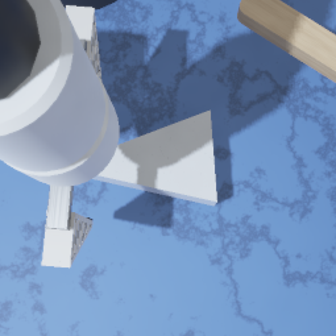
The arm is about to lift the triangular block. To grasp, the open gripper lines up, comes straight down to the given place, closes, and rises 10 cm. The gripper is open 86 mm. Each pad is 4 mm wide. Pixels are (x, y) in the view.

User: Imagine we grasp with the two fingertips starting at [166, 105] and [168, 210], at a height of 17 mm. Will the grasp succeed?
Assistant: Yes.
